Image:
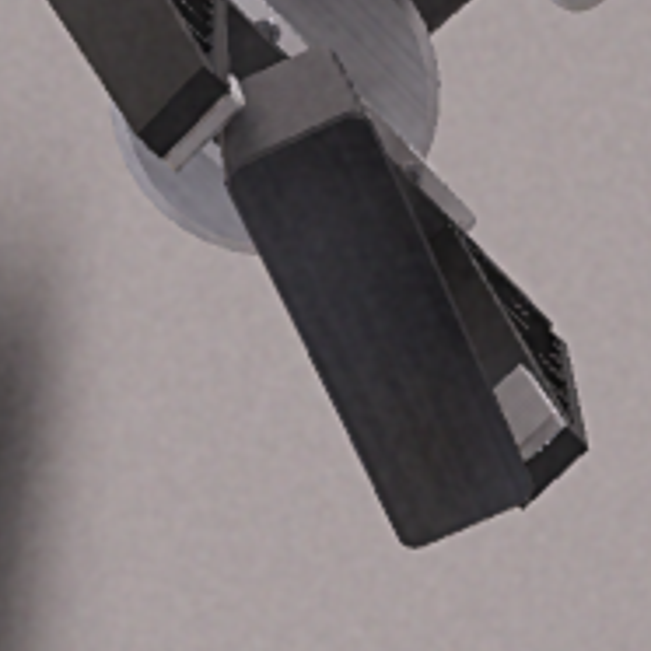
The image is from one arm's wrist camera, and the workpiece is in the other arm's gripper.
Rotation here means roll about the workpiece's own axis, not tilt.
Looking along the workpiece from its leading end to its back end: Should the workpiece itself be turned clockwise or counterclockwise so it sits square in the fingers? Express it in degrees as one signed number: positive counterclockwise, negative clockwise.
20

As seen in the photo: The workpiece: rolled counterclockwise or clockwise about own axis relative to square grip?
Clockwise
